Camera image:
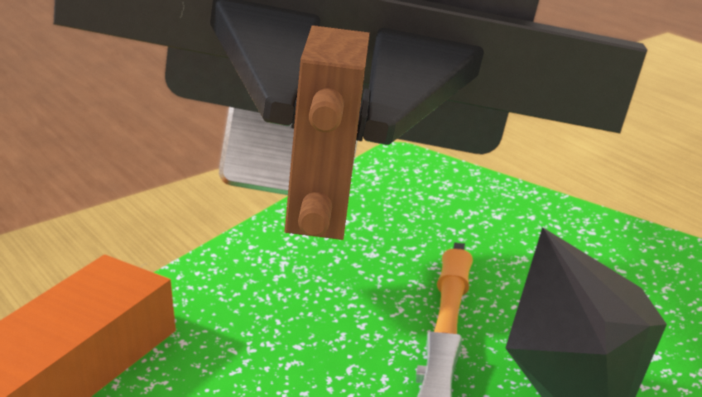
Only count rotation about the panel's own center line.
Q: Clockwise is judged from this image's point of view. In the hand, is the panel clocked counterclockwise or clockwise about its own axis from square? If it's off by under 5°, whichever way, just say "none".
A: none
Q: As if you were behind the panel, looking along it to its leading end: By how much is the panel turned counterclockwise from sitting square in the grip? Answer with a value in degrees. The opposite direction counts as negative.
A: -4.0
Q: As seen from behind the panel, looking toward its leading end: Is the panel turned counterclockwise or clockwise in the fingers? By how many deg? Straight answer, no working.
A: 4.0° clockwise
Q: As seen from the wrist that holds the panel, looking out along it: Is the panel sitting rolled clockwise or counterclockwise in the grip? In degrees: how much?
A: 4.0° clockwise
